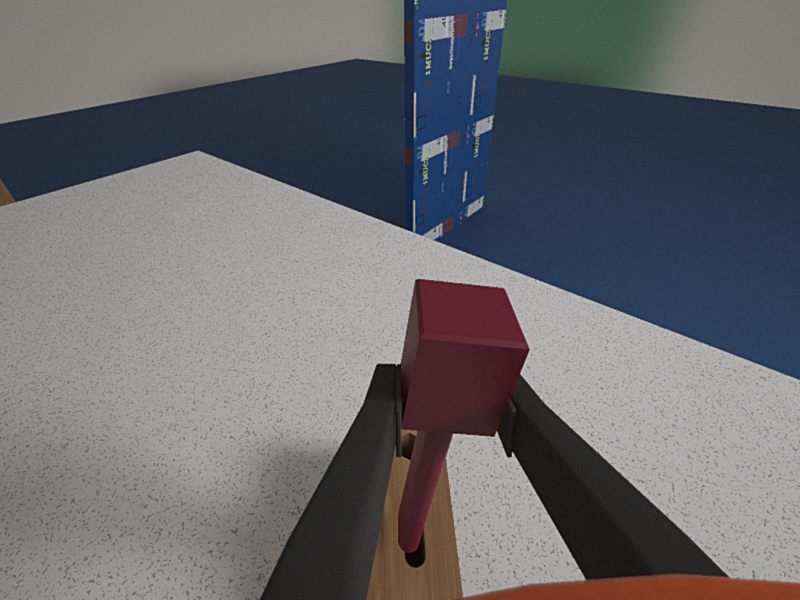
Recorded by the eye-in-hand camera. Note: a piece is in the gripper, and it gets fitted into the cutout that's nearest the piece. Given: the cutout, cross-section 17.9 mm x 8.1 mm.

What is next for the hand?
Swing the piece's rear end 8 deg to the left and 5 deg nearer to the camera, pivoting on its tip. Shift the piece 2.7 mm to the right and 1.3 mm nearer to the camera. Then guide it straight in.
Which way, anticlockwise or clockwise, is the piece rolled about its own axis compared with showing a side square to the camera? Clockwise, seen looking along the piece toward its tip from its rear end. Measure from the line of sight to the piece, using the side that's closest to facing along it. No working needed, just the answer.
Anticlockwise
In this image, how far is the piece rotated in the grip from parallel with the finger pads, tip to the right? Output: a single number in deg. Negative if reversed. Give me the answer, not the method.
-7
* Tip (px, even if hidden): (407, 529)
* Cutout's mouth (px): (414, 542)
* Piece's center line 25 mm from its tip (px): (417, 493)
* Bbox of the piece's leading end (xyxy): [400, 509, 415, 550]
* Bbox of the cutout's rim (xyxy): [403, 518, 425, 567]
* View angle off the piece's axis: 28 deg
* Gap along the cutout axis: 8.3 mm
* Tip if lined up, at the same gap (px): (414, 533)
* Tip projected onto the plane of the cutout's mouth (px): (407, 538)
